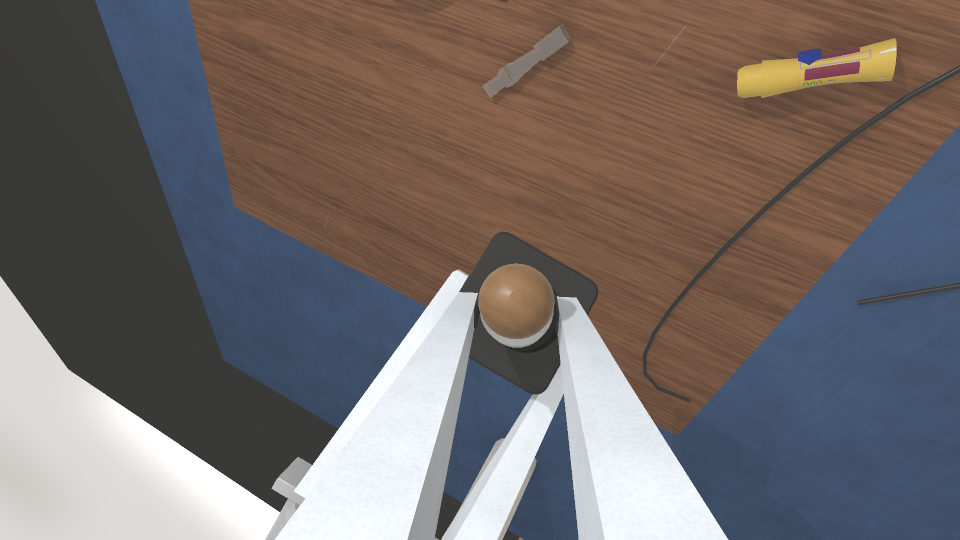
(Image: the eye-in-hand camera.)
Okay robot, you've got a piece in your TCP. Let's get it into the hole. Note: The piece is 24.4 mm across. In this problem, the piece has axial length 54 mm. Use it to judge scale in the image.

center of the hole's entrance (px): (526, 314)

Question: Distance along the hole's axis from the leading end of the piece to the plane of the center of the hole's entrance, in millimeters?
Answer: Hard to tell from nearly end-on: about 0 to 14 mm. A look from the side would help.

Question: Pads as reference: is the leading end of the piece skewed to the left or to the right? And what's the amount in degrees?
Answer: right, 1°
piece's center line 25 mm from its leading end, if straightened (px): (524, 315)
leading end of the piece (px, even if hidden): (516, 314)
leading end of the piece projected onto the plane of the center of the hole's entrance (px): (516, 314)
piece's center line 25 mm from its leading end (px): (516, 307)
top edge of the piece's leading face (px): (516, 284)
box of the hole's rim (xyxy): [488, 277, 563, 352]

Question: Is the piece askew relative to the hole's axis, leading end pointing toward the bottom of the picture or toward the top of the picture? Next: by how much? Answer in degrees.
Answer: down, 5°

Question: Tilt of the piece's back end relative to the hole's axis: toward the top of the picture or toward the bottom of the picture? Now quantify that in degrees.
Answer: up, 5°
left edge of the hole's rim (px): (488, 314)

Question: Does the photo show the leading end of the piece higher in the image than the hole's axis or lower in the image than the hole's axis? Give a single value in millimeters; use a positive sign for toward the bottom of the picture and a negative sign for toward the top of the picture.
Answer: 0.1
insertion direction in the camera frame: [-0.03, 0.09, 1.00]

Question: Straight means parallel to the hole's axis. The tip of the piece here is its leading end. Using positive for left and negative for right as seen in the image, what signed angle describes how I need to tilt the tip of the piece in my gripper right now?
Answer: 6°

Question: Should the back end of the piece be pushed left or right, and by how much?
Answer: Right, 6°
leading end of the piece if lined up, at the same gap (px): (526, 314)

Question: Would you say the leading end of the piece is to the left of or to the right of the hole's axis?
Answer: left

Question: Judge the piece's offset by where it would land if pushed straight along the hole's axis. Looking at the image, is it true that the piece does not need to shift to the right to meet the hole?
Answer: No
